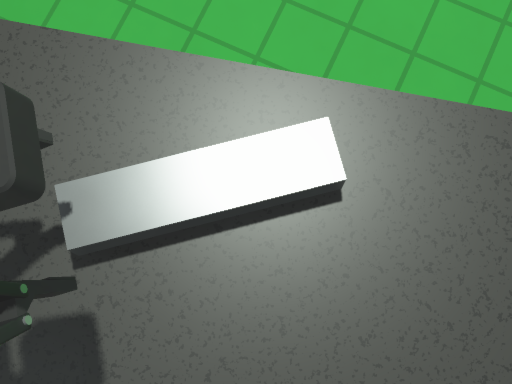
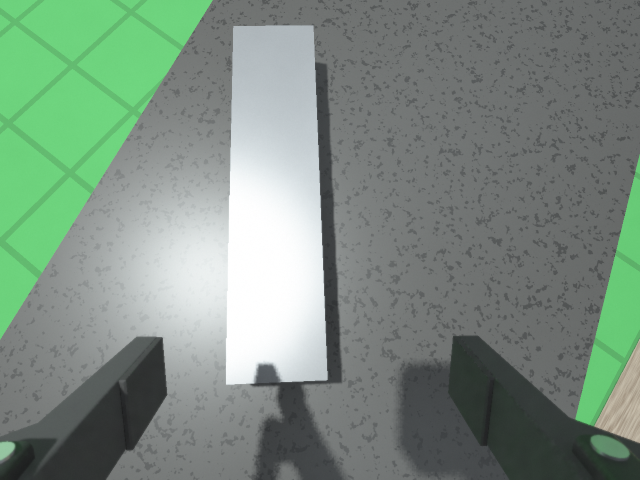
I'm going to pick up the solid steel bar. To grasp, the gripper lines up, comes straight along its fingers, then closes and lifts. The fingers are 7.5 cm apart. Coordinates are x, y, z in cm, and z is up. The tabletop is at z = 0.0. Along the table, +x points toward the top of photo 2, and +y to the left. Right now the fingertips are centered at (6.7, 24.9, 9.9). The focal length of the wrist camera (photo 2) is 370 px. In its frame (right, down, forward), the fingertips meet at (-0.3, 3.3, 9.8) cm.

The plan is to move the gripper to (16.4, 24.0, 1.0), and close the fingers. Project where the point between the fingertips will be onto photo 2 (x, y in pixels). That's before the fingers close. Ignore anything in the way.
(326, 167)

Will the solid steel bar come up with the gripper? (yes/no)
no
